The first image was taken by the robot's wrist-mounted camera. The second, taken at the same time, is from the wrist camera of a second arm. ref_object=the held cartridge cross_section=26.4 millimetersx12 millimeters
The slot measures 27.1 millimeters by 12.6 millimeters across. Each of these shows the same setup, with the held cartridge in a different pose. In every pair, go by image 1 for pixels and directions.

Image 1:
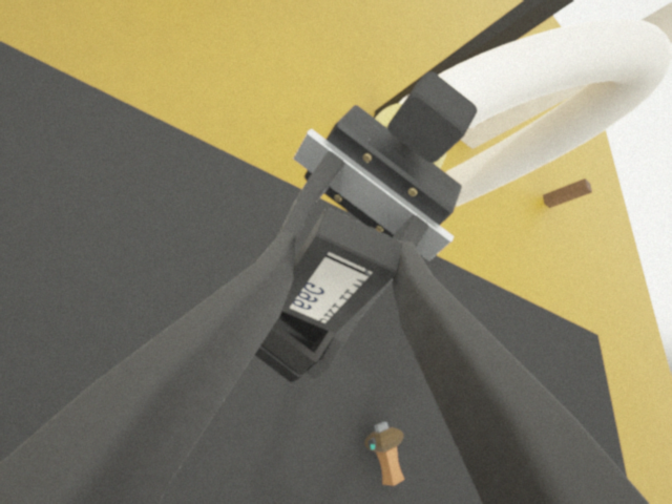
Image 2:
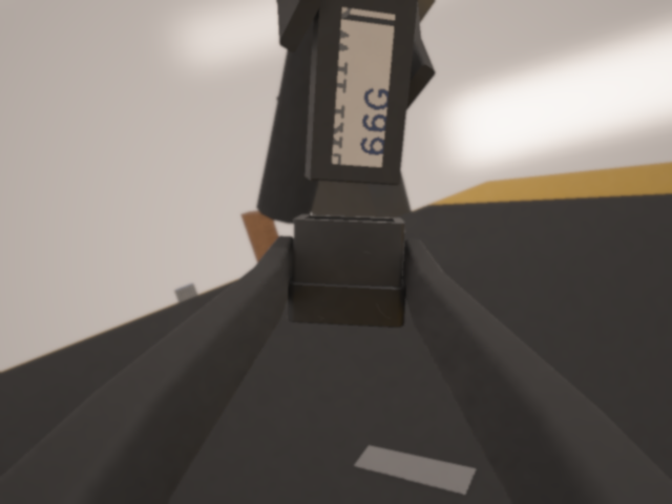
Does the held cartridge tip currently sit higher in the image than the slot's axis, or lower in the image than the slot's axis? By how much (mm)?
1.8 mm higher

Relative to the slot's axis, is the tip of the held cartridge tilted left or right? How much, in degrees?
1° right

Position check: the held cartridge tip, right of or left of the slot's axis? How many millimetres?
1.0 mm right

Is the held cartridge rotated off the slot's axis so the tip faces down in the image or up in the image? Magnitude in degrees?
3° down

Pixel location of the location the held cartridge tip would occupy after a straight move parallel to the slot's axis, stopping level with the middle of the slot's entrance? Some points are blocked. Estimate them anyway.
x=298, y=317

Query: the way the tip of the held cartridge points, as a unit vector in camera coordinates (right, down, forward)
[-0.37, 0.50, 0.78]

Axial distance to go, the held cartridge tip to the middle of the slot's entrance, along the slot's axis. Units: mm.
11.2 mm

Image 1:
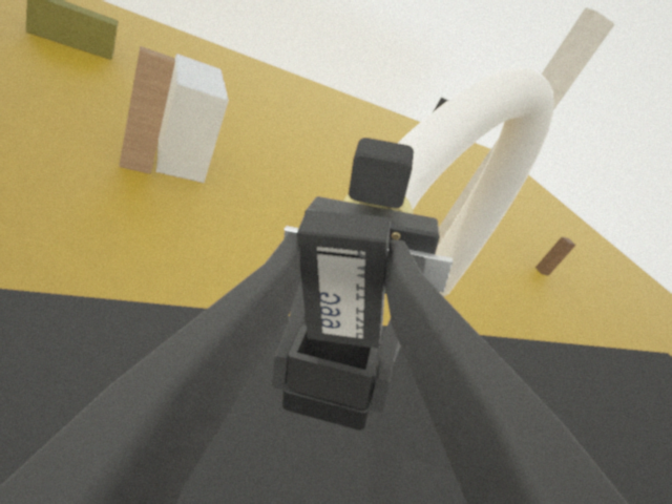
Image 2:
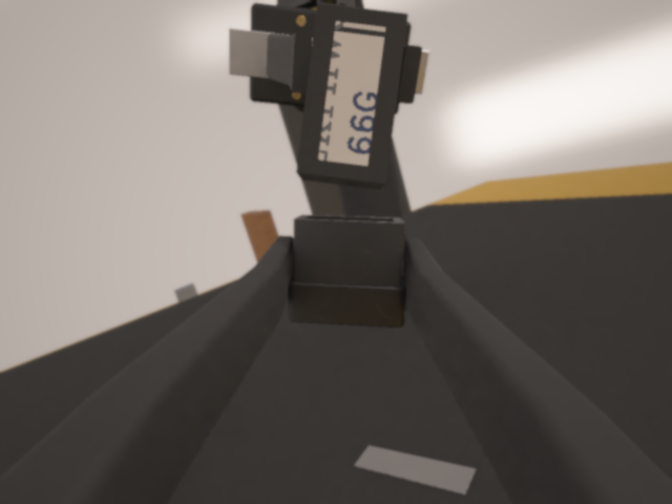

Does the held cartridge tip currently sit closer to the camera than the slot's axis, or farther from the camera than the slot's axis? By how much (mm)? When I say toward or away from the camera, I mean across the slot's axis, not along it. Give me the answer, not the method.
0.6 mm closer

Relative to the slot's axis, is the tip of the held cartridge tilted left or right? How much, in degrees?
6° right

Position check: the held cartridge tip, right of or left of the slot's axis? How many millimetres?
3.2 mm right

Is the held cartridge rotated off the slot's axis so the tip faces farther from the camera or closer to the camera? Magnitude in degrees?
8° farther

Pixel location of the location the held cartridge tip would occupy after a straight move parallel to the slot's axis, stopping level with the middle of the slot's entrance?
x=342, y=351

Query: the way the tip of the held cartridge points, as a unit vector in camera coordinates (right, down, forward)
[0.02, 0.76, 0.65]

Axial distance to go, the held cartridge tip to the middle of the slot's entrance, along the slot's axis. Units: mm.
10.9 mm

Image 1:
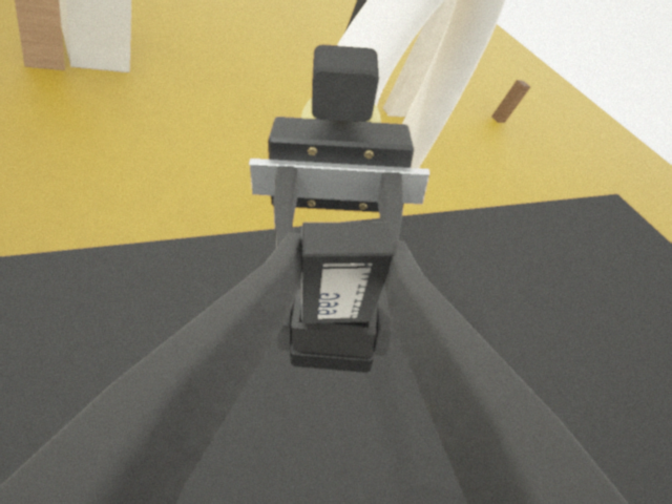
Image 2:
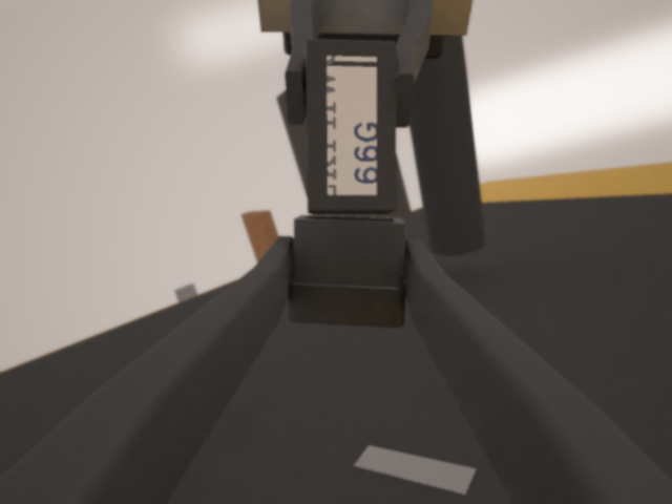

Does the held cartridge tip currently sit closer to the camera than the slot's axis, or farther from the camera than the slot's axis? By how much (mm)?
0.0 mm

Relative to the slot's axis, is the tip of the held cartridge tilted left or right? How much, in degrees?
2° left

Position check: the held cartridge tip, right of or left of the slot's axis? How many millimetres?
0.0 mm

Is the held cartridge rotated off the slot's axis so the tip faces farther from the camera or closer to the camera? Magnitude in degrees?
8° farther

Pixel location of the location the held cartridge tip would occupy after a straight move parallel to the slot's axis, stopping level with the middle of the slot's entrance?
x=335, y=311

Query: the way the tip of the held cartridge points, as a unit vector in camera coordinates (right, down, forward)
[-0.08, 0.53, 0.85]

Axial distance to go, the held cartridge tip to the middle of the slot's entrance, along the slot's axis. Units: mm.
1.7 mm
